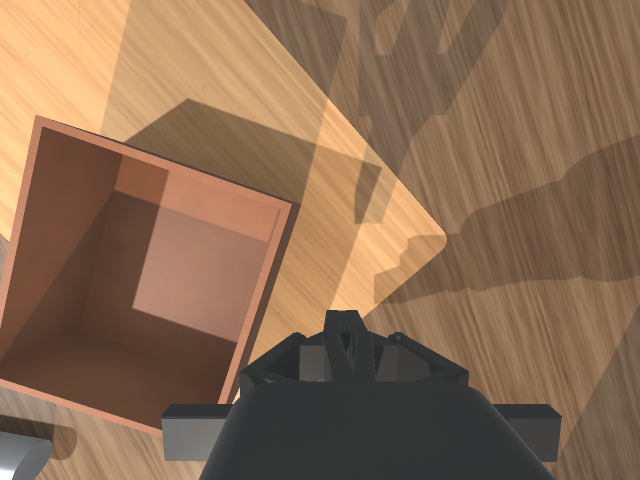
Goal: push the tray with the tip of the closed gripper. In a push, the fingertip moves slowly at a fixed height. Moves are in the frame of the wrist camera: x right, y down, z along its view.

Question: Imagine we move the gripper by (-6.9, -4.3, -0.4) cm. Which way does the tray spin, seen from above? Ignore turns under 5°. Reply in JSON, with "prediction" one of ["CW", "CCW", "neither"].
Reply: {"prediction": "CCW"}

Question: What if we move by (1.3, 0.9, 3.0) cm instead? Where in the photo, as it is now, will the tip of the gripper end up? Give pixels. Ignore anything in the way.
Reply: (356, 325)

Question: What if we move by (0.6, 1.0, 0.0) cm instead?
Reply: (351, 344)
